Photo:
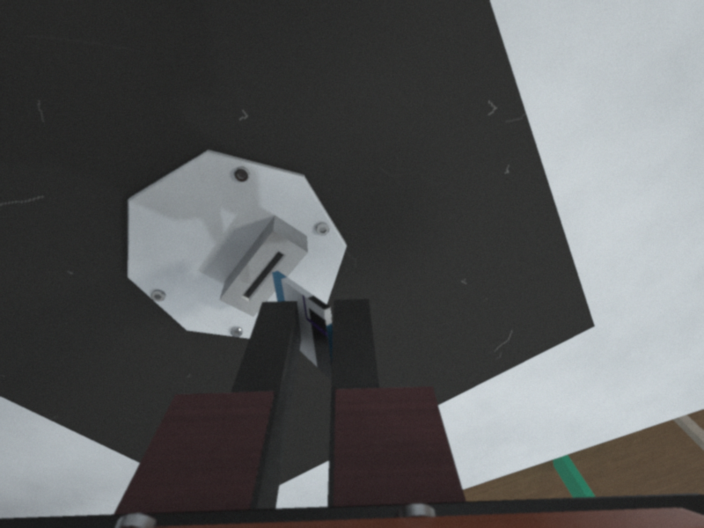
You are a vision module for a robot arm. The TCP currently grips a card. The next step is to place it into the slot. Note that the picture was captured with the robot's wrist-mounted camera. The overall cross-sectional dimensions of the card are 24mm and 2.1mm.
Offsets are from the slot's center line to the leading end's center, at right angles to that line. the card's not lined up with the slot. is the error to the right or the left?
to the right

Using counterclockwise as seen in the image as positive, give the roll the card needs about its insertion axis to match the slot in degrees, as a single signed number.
-41

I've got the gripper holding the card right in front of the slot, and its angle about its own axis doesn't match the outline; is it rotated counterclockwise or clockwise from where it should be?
It's rotated 41° counterclockwise from where it should be.

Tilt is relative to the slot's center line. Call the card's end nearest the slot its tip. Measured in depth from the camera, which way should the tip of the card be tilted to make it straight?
Toward the camera

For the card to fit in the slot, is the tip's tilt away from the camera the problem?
Yes

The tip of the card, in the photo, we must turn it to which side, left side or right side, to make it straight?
right

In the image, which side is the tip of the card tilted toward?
Left

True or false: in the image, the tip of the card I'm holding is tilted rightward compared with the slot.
False

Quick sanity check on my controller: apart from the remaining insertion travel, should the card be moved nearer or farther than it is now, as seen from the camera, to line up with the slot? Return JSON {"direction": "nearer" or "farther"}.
{"direction": "farther"}

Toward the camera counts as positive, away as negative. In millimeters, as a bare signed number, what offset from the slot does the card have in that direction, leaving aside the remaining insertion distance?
2
